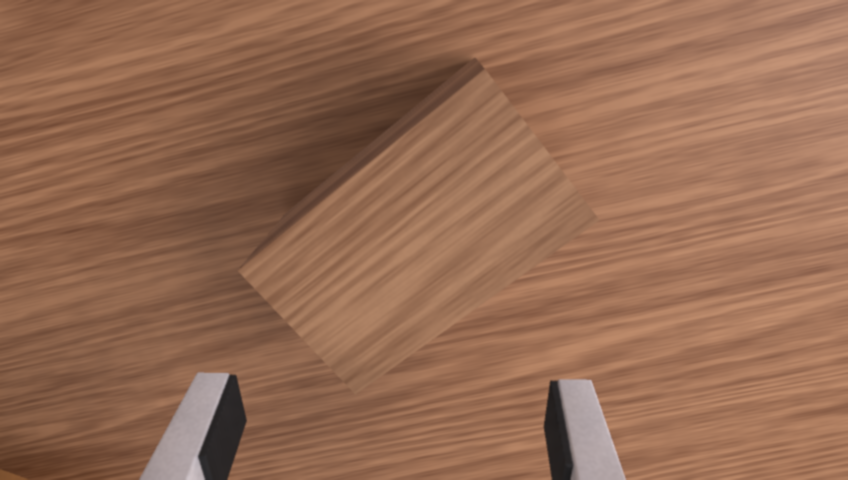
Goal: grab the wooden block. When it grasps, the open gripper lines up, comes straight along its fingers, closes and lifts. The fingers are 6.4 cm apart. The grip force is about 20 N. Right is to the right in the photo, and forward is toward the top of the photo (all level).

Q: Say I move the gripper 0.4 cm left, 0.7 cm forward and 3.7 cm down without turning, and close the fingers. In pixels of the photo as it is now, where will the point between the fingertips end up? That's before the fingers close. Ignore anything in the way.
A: (387, 299)

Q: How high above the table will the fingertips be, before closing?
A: 0.9 cm

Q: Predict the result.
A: It slips out as the fingers close.

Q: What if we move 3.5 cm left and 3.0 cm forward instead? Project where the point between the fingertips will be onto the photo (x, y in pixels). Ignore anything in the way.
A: (211, 265)

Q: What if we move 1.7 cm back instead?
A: (394, 467)
